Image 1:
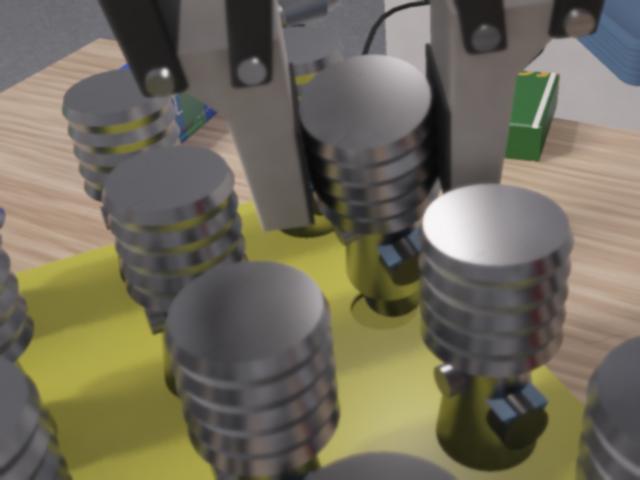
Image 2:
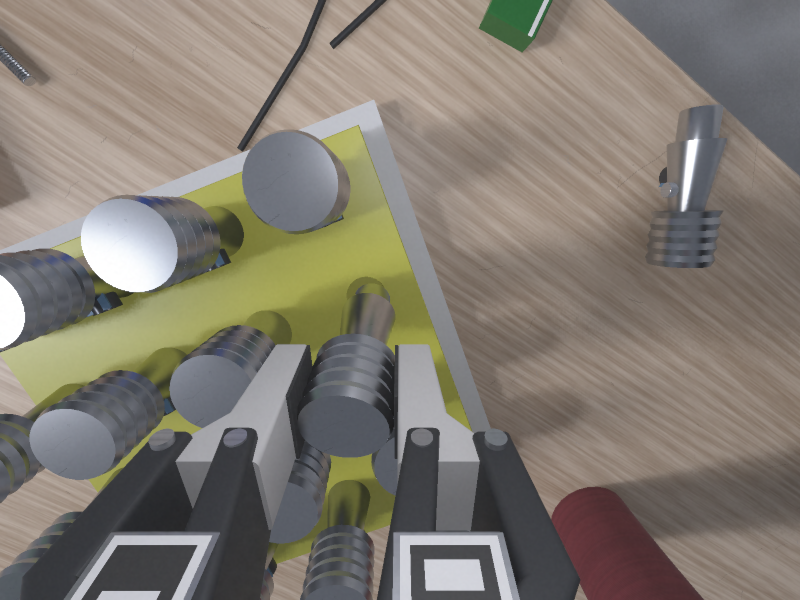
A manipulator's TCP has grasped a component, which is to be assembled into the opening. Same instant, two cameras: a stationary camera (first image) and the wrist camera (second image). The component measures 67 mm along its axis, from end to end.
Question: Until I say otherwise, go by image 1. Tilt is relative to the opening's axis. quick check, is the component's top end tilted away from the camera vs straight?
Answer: no

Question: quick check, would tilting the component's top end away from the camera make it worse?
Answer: no

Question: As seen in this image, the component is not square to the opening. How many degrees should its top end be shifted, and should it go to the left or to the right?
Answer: 4 degrees, to the right

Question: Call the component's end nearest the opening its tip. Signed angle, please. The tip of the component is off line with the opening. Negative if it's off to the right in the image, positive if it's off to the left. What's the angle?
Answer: -4°

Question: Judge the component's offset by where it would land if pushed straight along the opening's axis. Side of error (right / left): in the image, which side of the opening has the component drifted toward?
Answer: Right
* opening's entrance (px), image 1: (383, 306)
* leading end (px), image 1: (394, 292)
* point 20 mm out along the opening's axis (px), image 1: (380, 242)
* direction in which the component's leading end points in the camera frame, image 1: [0.15, 0.59, 0.80]
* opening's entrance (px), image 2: (366, 296)
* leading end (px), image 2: (372, 298)
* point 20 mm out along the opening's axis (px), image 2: (364, 308)
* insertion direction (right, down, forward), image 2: [-0.04, -0.25, 0.97]
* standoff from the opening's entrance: 4 mm
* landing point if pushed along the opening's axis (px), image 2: (372, 295)
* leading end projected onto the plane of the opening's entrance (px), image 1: (394, 305)
